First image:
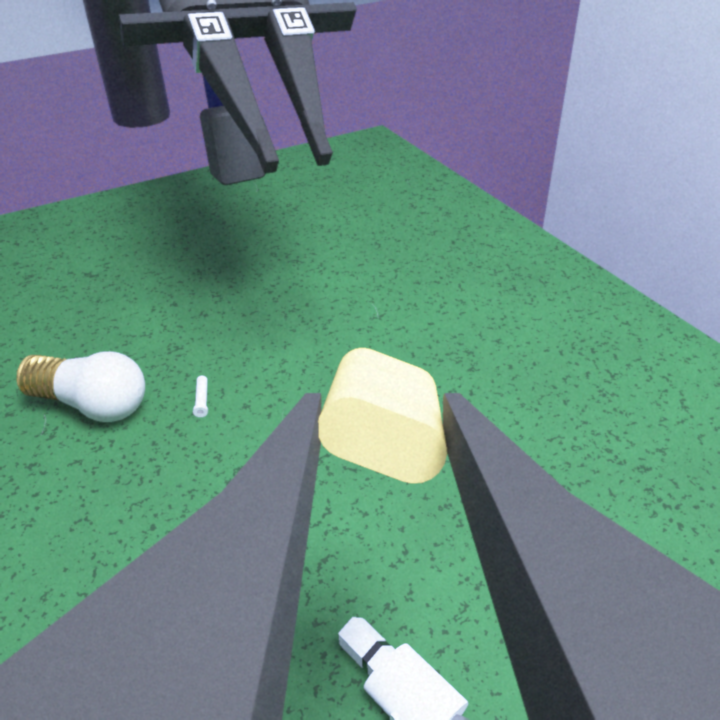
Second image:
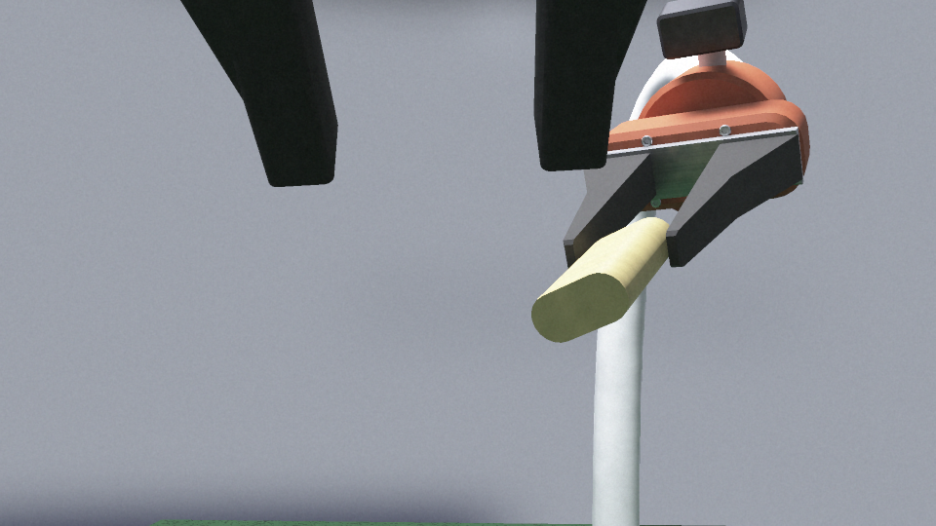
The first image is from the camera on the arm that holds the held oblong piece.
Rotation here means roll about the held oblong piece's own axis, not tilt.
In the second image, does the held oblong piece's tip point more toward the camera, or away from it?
Toward

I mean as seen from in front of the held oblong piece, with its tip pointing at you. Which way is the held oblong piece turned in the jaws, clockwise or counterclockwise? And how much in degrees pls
Counterclockwise, 21°
